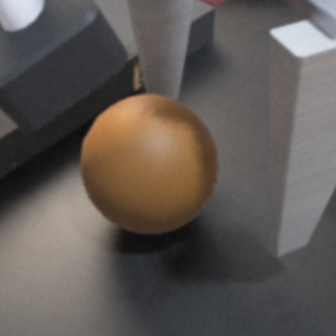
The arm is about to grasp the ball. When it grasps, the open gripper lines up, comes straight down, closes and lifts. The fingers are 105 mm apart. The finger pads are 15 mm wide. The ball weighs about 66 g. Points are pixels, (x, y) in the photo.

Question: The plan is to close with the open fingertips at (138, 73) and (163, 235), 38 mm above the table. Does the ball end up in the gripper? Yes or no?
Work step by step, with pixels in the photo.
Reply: Way in: clear.
The fingers overlap it by 22 mm from their tips.
Width at the pads: 57 mm
Once gripped, the pads press on it about 10° from head-on.
Weight: about 66 g
Center of mass: (149, 164), 0 mm horizontally from the middle of where it's gripped
The pads can hold that.
Answer: Yes
